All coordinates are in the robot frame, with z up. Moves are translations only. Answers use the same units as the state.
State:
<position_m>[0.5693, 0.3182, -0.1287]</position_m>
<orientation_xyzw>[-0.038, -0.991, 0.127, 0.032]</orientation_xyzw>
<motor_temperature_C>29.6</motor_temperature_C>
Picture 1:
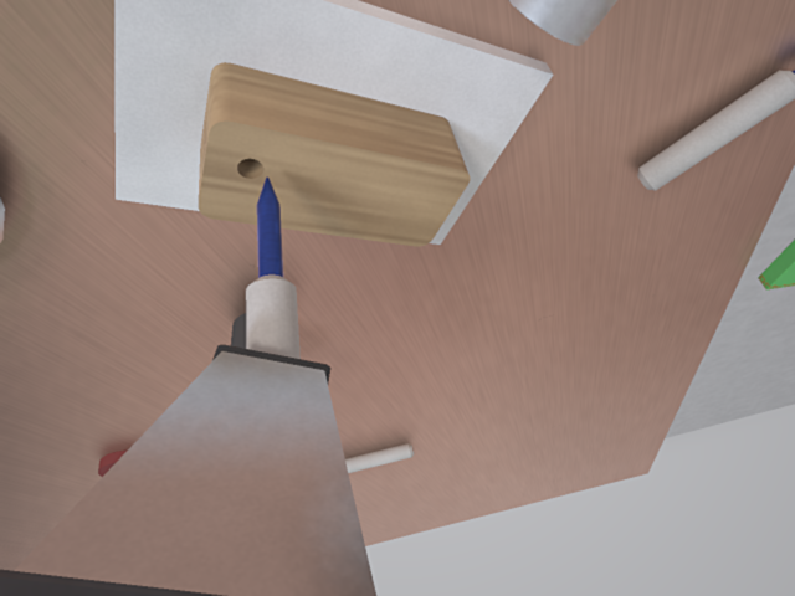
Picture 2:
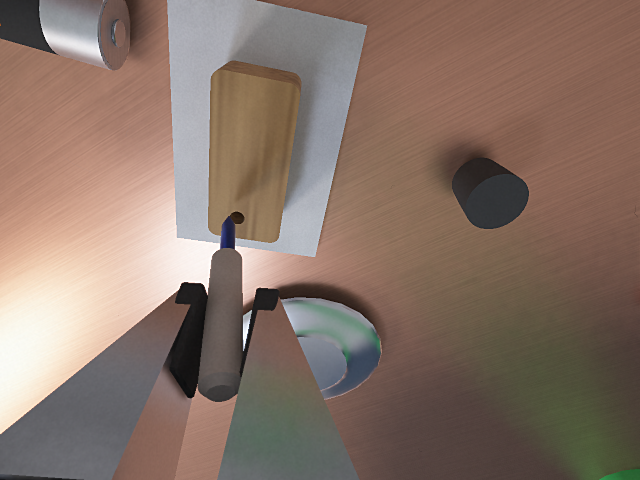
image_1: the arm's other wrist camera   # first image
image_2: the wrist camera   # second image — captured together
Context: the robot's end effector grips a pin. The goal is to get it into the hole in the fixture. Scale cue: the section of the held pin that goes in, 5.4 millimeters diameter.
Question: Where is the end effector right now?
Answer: [0.5693, 0.3182, -0.1287]

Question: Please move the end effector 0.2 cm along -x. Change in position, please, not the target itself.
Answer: [-0.0020, 0.0000, 0.0000]

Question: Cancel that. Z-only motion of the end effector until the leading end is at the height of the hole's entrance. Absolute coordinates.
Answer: [0.5693, 0.3182, -0.1341]
